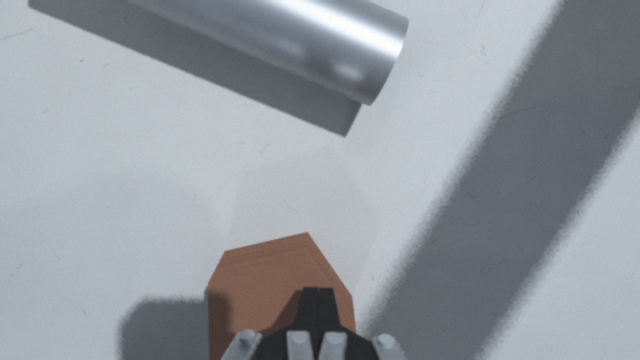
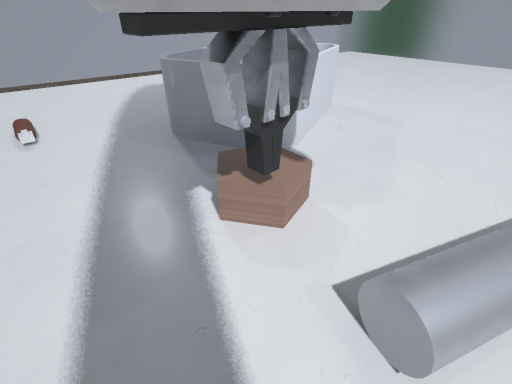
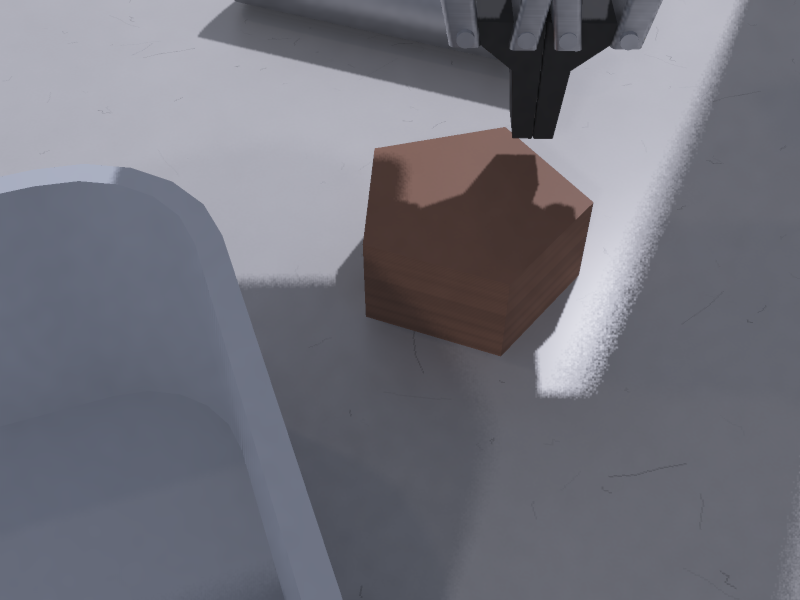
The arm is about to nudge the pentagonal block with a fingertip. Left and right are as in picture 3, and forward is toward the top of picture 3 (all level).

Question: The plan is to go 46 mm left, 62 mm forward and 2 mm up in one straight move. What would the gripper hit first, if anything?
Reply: Nothing
